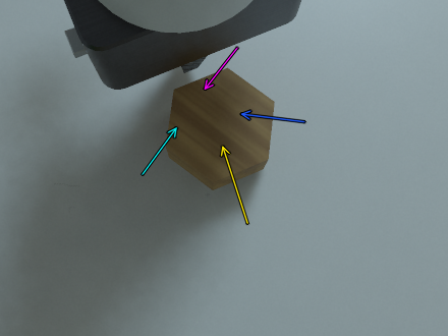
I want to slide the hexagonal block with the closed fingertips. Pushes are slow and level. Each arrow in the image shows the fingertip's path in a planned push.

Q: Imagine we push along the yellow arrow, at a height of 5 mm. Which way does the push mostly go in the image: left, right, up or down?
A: up

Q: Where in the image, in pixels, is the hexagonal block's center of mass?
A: (220, 130)

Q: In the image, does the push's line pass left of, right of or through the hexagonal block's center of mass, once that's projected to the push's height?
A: Through it

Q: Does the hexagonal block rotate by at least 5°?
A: No.
